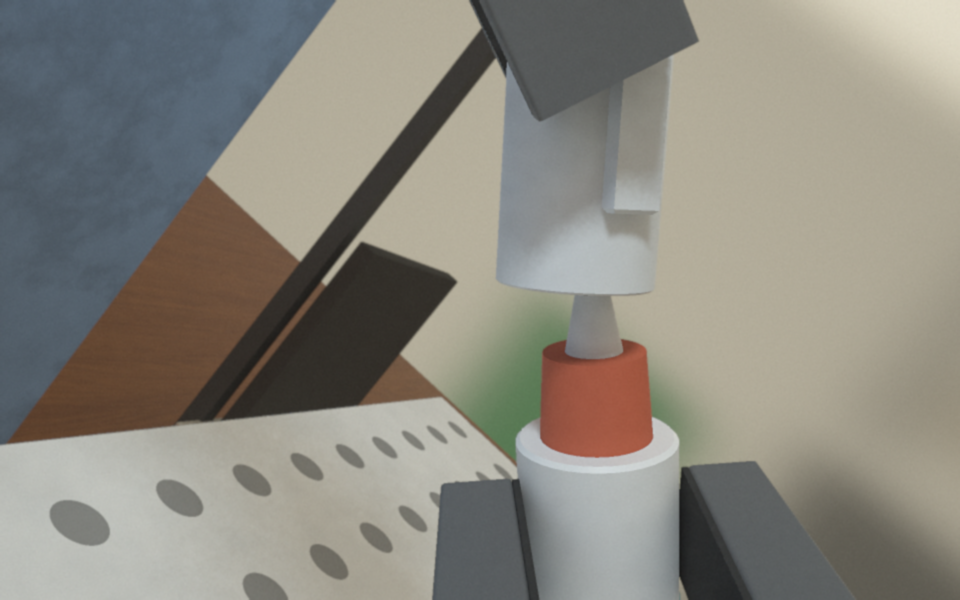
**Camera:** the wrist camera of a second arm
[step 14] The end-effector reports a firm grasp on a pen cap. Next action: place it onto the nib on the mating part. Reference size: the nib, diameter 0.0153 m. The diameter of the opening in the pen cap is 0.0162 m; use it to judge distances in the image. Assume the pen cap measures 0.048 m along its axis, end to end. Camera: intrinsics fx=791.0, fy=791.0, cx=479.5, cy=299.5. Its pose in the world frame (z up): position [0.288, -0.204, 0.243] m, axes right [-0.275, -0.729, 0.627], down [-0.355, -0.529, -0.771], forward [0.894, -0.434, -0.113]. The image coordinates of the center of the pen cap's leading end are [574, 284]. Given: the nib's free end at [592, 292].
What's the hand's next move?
Tilt the pen cap's back end 5° to the left and 4° toward the viewer, pivoting on its leading end. Move the pen cap 2 mm to the right and 3 mm away from the viewer. Then guide it straight on.
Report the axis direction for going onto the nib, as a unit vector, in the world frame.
[-0.17, -0.65, -0.74]
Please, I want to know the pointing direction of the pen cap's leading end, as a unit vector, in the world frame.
[-0.20, -0.55, -0.81]
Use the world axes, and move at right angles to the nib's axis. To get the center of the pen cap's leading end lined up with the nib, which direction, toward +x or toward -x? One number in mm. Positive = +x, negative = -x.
2
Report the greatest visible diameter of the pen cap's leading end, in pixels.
159 px
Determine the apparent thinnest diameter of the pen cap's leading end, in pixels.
19 px
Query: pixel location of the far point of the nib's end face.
[592, 288]
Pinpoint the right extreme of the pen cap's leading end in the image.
[654, 289]
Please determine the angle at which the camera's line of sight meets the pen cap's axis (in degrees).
83°
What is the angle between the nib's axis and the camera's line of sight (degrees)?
78°
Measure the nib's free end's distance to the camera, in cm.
10.4 cm
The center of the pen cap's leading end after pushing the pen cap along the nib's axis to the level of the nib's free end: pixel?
[574, 298]
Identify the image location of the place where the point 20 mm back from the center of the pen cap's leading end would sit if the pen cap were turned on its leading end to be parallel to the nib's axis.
[569, 122]
